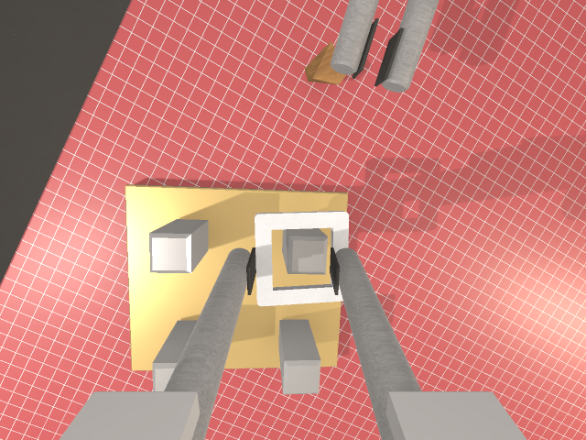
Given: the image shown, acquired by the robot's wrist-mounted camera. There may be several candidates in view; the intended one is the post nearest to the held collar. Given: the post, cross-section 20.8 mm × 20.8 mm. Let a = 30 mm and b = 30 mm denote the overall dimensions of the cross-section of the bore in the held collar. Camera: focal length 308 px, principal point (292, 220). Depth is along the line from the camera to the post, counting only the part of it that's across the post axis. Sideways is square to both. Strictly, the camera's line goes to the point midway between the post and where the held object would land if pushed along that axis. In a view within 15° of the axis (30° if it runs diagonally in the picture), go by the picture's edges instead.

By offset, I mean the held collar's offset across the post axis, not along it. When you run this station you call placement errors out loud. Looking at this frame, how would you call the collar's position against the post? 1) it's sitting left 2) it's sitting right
1

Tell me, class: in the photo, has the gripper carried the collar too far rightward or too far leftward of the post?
It has carried it too far leftward.

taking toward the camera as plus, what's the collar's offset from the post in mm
+3.9 mm

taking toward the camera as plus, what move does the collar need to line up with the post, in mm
-3.9 mm

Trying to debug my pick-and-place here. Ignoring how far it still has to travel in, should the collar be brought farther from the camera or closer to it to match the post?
Farther

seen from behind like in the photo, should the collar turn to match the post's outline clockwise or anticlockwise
clockwise

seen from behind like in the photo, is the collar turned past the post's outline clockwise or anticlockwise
anticlockwise
